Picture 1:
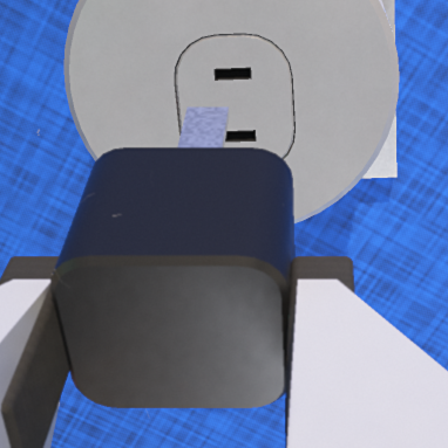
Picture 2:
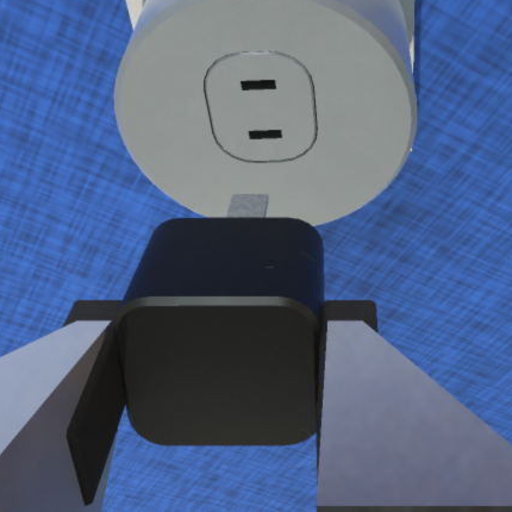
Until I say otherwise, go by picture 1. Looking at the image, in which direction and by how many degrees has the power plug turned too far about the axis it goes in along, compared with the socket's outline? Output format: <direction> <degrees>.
clockwise 2

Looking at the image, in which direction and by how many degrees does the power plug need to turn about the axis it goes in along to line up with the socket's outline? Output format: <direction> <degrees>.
counterclockwise 2

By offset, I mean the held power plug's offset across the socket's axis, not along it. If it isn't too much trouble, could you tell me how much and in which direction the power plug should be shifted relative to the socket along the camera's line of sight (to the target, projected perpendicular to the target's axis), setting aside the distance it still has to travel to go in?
3.4 mm away from the camera

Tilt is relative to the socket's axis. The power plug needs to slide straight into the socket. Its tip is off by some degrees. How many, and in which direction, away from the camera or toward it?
14 degrees, toward the camera.

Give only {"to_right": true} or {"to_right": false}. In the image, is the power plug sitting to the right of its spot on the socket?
{"to_right": false}

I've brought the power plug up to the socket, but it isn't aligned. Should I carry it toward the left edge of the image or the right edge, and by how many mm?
The right edge, 1.7 mm

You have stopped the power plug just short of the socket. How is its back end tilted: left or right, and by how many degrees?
Right, 5°
